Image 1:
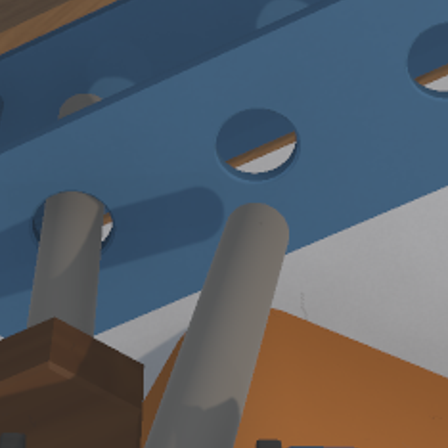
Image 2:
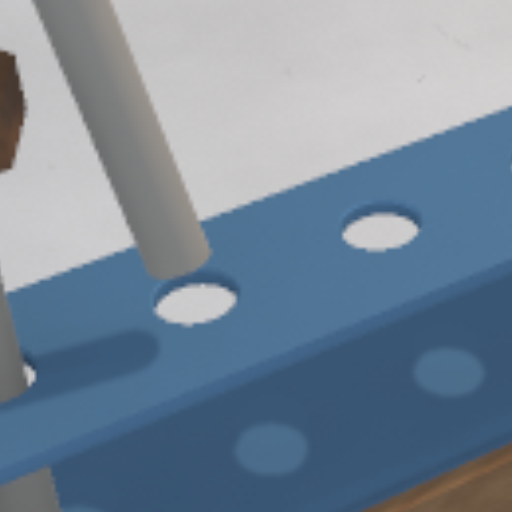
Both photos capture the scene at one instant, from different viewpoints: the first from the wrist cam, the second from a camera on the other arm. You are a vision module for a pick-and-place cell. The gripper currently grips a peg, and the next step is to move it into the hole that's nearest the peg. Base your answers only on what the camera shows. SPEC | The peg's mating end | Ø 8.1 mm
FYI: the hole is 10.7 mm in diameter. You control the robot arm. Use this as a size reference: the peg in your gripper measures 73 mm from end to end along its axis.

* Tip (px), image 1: (257, 232)
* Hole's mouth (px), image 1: (256, 147)
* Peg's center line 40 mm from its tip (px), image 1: (199, 415)
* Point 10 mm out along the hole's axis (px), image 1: (260, 187)
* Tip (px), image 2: (179, 260)
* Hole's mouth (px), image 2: (194, 295)
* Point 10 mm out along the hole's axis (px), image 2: (183, 234)
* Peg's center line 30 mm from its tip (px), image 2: (91, 48)
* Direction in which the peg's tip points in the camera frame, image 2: [0.19, 0.79, 0.58]
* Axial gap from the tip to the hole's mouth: 10.6 mm
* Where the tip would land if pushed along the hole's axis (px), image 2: (190, 325)
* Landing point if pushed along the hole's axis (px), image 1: (252, 187)
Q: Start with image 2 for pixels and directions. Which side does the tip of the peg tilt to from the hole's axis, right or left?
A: Right
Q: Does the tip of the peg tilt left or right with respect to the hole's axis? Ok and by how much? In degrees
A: Right, 10.5°
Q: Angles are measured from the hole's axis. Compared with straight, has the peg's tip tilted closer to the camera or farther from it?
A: Closer to the camera.
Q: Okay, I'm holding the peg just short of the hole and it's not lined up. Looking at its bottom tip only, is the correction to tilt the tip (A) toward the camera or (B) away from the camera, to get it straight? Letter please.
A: B
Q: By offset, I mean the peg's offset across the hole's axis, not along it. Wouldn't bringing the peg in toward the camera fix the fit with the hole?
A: No
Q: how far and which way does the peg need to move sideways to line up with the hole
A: 1.1 mm right
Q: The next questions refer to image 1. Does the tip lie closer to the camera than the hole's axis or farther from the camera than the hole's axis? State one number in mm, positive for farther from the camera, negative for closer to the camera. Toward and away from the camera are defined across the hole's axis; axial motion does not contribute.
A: 6.0
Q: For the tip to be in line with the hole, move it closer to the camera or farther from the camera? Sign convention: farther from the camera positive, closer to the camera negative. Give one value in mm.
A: -6.0
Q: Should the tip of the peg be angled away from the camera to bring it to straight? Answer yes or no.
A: no
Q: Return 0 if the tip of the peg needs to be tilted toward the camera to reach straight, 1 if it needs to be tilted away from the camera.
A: 0
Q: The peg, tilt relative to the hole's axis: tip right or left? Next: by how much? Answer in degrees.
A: Right, 10.7°
